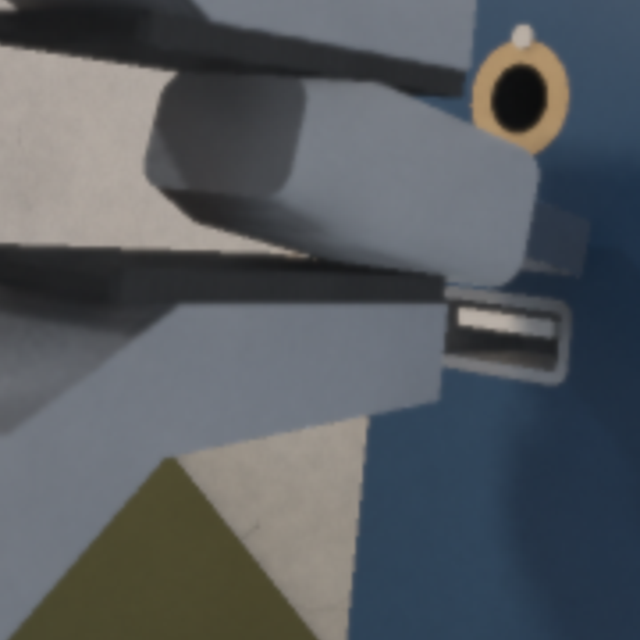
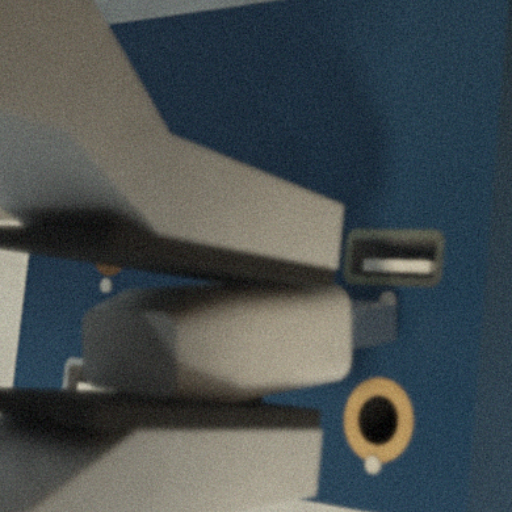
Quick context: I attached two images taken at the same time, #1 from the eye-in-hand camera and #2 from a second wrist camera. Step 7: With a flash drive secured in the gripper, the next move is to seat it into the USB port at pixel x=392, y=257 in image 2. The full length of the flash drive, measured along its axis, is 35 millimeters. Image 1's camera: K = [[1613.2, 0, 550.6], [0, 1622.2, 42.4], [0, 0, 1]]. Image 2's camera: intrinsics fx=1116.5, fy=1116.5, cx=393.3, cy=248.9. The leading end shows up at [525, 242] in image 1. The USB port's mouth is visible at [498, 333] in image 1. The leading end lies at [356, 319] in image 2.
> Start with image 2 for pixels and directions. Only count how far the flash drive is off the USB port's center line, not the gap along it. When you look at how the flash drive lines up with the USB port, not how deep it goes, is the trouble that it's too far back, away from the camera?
Yes
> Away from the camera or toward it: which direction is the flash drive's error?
Away from the camera.
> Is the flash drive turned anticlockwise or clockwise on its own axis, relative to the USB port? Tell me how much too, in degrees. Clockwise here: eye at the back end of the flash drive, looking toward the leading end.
0°
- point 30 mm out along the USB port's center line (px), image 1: [234, 340]
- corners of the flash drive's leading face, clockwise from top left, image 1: [471, 208], [593, 220], [583, 277], [461, 262]
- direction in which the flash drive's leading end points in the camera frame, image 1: [0.53, 0.29, 0.79]
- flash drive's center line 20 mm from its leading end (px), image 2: [240, 335]
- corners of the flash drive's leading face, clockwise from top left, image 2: [317, 298], [397, 302], [397, 341], [317, 334]
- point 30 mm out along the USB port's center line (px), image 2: [219, 219]
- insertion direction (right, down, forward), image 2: [0.56, 0.13, 0.82]
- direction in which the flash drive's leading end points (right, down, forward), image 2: [0.58, -0.04, 0.81]
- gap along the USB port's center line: 1.8 mm
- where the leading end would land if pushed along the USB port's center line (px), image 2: [365, 320]
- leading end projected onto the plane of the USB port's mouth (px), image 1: [538, 242]
